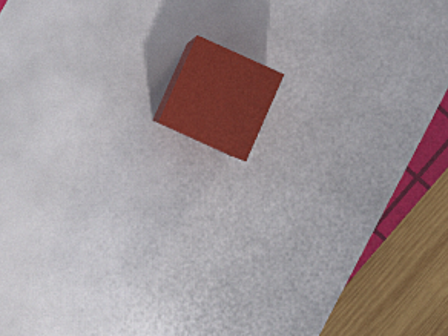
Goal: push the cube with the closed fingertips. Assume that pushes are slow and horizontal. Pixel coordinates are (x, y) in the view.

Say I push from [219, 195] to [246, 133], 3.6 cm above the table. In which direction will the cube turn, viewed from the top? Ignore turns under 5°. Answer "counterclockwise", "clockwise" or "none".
counterclockwise
